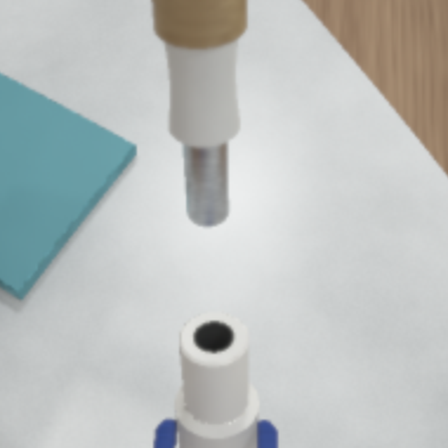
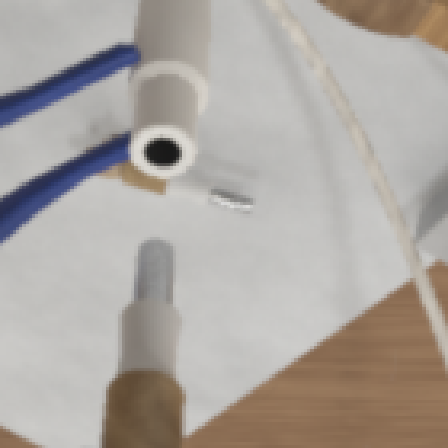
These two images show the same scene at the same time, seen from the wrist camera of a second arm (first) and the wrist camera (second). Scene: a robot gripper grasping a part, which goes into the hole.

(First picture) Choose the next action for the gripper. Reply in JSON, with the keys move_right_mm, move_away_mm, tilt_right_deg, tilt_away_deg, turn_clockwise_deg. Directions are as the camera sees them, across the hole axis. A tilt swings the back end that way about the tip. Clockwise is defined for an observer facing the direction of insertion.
{"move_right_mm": 0.0, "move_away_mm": -0.2, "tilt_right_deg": 0, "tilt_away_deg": 0, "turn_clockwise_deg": 0}

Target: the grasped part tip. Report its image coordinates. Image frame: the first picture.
(208, 213)

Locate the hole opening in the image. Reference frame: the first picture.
(213, 336)

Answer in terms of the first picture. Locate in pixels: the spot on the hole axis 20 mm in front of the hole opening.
(209, 231)

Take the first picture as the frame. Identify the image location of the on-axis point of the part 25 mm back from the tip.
(200, 34)

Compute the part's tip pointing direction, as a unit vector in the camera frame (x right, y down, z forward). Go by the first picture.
[0.01, 0.60, 0.80]

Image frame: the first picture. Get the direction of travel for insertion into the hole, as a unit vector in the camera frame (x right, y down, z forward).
[0.01, 0.60, 0.80]

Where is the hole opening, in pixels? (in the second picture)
(162, 152)

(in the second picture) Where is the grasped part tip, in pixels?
(156, 252)

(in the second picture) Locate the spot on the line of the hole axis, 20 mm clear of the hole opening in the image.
(155, 239)

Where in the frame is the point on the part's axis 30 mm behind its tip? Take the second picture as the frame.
(143, 420)

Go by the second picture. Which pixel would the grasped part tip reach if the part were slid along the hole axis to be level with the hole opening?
(164, 151)

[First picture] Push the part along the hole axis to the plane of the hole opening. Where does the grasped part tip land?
(213, 335)
